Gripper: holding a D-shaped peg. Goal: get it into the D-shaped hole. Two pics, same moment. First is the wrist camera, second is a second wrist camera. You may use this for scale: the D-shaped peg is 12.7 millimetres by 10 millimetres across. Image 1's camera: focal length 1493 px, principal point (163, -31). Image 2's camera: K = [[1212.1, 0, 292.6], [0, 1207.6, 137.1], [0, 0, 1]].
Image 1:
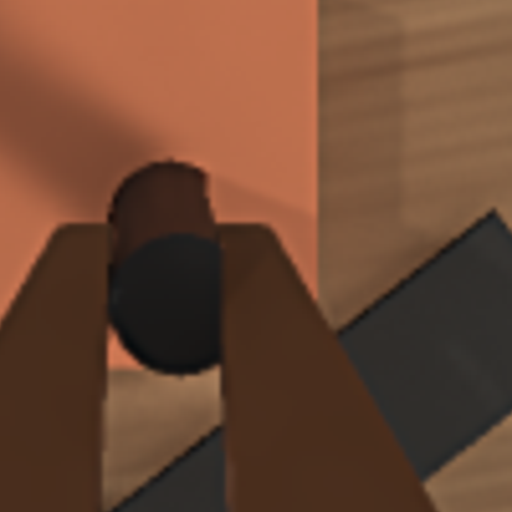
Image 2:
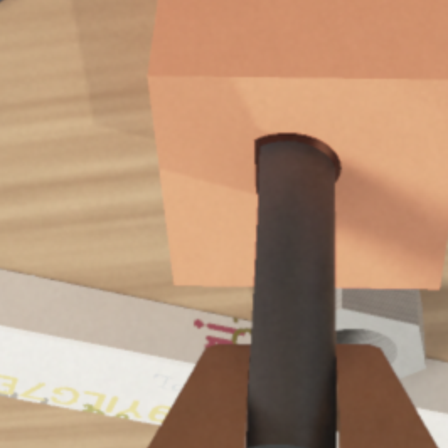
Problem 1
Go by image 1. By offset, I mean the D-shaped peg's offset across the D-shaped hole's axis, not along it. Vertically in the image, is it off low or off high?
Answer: High

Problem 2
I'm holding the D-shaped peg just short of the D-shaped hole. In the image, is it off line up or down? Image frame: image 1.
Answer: up
